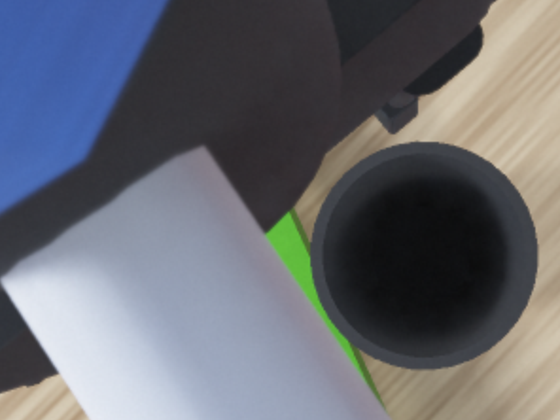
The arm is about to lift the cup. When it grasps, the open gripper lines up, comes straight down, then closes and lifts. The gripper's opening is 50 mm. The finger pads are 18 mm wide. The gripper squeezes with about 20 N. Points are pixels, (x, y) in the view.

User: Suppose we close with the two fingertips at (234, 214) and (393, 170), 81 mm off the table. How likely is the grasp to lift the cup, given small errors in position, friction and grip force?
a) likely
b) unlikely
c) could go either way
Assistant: b
